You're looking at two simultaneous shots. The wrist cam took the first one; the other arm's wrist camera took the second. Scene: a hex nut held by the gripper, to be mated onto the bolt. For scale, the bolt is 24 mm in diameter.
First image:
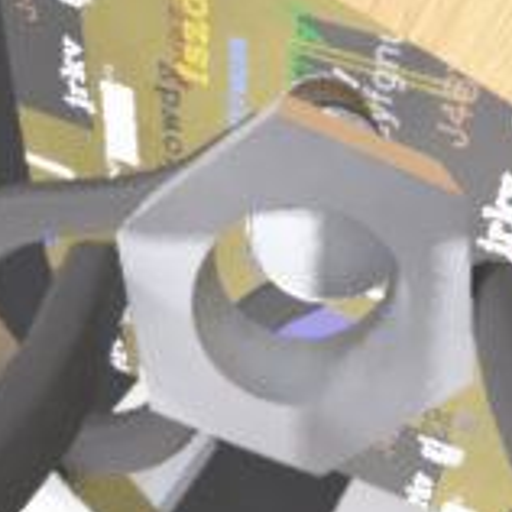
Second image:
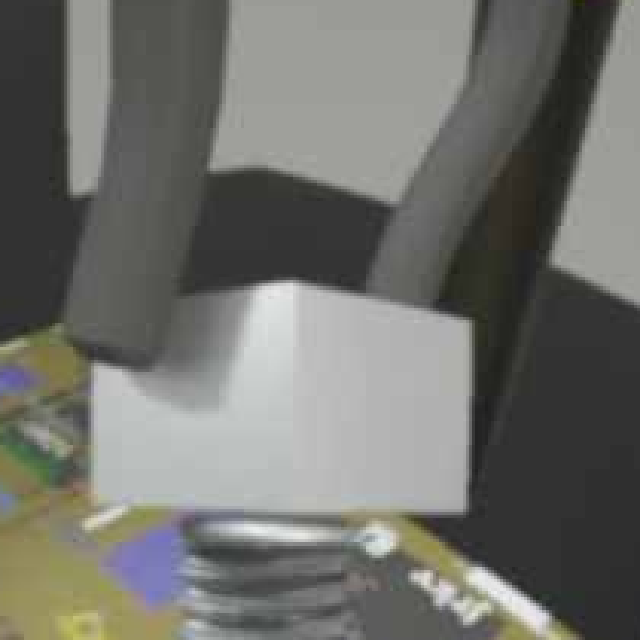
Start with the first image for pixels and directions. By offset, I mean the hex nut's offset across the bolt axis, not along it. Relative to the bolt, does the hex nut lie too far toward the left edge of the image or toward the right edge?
It lies too far toward the left edge.
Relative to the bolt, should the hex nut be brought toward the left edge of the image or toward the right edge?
It should be brought toward the right edge.
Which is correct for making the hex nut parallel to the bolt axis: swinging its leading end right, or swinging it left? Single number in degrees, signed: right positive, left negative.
-1
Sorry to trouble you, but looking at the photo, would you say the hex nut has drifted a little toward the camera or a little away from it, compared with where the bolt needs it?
away
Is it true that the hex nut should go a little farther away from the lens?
No
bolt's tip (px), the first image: (331, 226)
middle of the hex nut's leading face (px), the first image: (304, 255)
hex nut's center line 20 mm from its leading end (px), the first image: (299, 309)
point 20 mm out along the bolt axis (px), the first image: (335, 273)
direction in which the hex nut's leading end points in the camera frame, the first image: [0.02, -0.26, 0.97]
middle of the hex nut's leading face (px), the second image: (276, 500)
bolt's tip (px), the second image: (269, 520)
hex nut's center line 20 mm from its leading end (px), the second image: (279, 330)
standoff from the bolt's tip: 3 mm
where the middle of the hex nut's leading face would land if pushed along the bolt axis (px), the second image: (276, 523)
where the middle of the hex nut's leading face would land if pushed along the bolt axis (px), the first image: (304, 249)
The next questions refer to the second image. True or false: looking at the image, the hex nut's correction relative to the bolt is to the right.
False
